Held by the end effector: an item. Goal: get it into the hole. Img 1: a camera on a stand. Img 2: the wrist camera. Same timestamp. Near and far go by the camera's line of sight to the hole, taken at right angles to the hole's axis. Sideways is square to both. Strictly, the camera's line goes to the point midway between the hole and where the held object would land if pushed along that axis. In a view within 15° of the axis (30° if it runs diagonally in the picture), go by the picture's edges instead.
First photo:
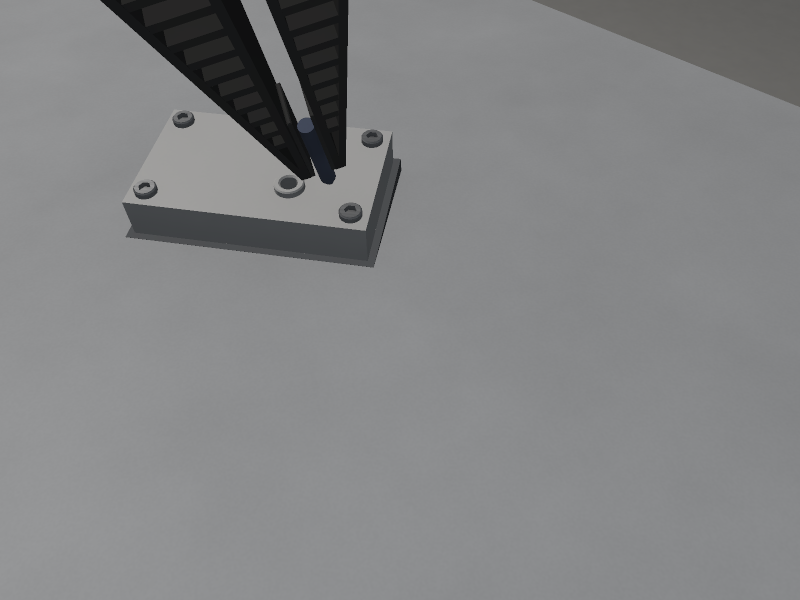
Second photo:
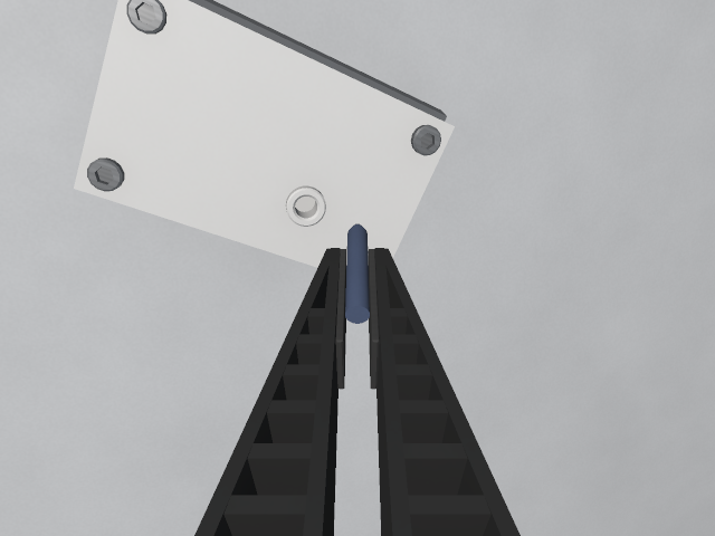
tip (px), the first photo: (329, 181)
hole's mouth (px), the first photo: (288, 182)
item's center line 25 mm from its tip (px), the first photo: (310, 134)
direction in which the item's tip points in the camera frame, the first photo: [0.12, 0.33, 0.93]
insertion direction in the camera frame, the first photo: [0.01, 0.61, 0.79]
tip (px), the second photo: (357, 227)
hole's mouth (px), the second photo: (306, 208)
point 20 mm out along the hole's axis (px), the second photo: (315, 235)
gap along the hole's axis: 2 mm
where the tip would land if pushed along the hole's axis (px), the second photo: (356, 225)
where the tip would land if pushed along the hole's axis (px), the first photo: (330, 186)
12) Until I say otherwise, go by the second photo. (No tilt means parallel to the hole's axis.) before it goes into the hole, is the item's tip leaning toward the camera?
yes
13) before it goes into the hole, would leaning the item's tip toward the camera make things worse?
yes
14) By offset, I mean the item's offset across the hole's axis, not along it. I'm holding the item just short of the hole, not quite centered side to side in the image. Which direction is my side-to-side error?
Rightward.
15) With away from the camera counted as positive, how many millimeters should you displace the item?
-9 mm
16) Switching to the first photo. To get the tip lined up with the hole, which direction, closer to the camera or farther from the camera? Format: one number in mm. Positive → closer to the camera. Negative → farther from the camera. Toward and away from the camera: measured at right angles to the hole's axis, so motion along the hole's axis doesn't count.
-4
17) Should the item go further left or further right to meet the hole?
left
